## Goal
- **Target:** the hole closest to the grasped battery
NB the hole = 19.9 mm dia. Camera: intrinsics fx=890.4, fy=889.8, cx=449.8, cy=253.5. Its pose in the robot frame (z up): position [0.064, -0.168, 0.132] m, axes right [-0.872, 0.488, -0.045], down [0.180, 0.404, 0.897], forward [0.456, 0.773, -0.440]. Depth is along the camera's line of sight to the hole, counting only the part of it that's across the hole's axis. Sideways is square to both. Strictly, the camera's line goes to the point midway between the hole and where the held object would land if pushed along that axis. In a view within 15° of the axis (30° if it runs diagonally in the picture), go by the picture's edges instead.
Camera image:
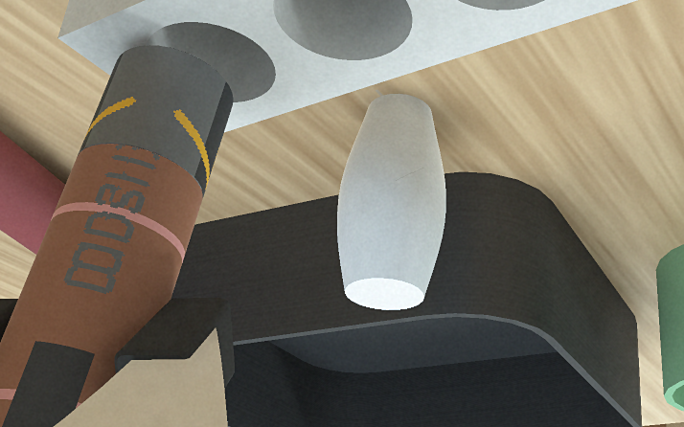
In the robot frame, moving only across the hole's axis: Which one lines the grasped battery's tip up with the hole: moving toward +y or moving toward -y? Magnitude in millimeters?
+y, 1.4 mm
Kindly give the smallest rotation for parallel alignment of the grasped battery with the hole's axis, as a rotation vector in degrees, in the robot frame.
[-5, -3, 0]
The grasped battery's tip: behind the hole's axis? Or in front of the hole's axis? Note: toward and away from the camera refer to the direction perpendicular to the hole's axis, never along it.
Behind
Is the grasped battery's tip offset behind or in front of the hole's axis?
Behind
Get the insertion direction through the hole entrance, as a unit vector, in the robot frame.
[0.00, 0.00, -1.00]
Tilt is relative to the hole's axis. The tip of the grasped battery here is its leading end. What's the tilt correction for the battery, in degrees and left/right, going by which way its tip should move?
6° left
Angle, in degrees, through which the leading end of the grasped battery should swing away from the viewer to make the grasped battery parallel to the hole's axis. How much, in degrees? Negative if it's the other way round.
-1
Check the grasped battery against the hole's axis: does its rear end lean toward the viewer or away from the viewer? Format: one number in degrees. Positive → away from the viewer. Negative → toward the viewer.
-1
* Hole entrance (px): (211, 64)
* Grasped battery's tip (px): (175, 84)
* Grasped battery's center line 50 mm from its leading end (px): (66, 382)
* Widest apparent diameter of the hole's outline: 133 px
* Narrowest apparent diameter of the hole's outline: 75 px
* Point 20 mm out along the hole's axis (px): (189, 174)
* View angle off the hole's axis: 54°
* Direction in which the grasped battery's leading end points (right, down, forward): [0.13, -0.87, 0.48]
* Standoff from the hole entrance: 2.8 mm
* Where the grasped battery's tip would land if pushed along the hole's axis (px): (178, 69)
